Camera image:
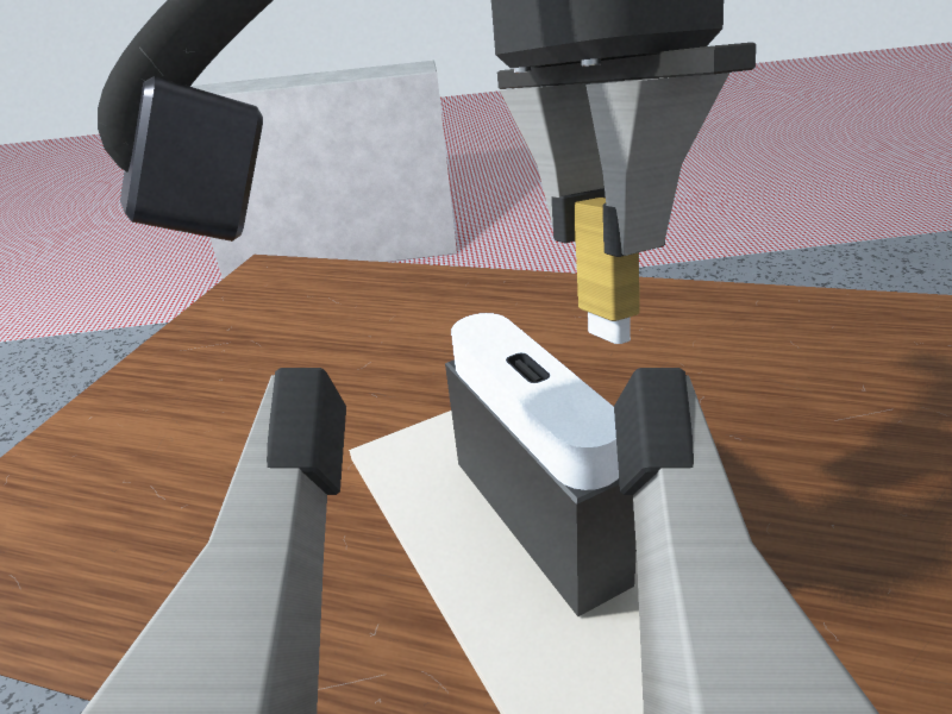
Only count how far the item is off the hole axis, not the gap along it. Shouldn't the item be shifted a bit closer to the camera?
Yes
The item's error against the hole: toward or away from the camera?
Away
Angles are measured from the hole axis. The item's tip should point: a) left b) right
a
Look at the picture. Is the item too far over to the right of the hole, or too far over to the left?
right
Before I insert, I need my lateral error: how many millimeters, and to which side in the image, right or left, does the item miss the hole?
26.7 mm, right
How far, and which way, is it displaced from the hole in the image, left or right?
26.7 mm right
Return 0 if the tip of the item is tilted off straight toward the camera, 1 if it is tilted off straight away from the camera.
0
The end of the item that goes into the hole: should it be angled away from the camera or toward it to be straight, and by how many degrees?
Away from the camera, 12°
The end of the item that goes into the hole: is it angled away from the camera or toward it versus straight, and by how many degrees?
Toward the camera, 12°
